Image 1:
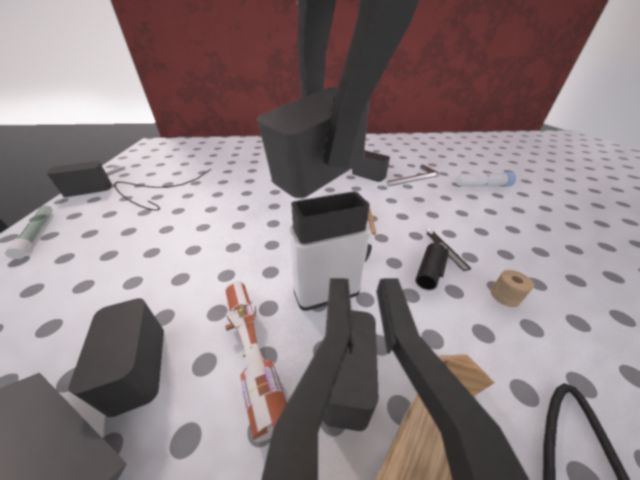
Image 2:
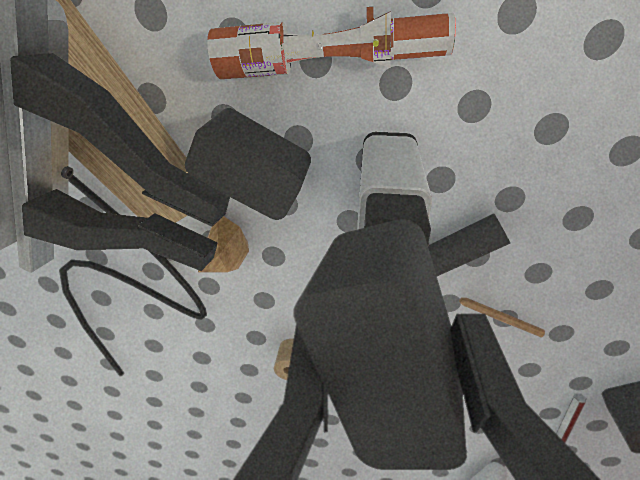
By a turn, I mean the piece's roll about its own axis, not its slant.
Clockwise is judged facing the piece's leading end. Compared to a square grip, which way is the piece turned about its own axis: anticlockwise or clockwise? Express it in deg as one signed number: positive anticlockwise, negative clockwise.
-21
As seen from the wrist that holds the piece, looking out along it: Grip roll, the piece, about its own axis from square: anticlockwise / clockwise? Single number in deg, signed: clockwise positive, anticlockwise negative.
-21
